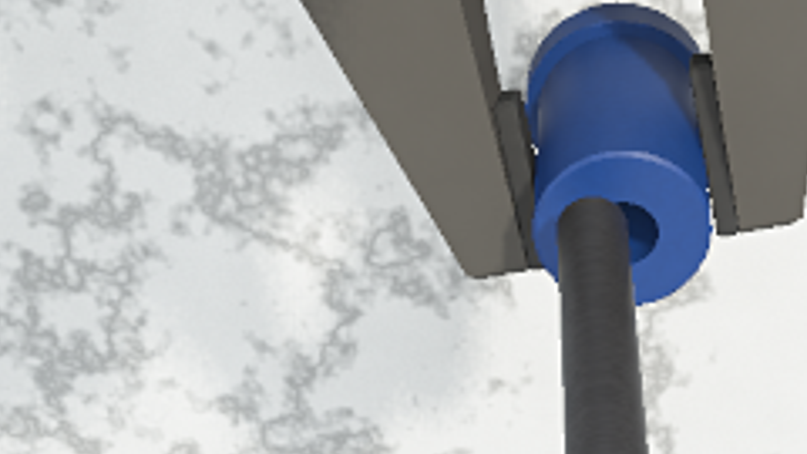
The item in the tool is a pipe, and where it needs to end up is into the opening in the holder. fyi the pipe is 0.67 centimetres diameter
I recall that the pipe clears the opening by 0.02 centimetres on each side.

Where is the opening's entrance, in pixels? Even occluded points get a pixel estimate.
[622, 234]
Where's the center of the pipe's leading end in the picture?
[592, 227]
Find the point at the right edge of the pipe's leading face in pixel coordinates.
[627, 226]
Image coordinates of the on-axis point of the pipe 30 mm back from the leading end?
[605, 430]
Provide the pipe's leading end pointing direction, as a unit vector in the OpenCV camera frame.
[-0.05, -0.70, 0.72]
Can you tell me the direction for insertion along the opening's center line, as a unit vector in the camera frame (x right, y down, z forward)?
[-0.01, -0.68, 0.73]
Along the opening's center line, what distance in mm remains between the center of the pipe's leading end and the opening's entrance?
4.2 mm
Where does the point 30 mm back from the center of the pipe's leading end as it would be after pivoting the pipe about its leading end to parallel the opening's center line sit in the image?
[592, 423]
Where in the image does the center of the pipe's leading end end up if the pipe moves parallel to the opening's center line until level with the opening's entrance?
[592, 204]
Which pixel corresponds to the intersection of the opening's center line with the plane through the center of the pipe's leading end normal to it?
[623, 257]
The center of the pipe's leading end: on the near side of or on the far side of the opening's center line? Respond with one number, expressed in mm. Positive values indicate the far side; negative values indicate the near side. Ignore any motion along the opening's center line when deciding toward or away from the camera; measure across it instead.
-3.3
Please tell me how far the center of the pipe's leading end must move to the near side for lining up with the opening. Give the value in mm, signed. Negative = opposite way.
-3.3
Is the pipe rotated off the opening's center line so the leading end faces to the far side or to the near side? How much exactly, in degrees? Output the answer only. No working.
Near side, 1°
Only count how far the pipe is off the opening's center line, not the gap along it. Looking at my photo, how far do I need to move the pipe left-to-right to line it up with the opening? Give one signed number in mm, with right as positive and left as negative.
+2.9 mm
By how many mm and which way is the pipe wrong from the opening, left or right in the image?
2.9 mm left
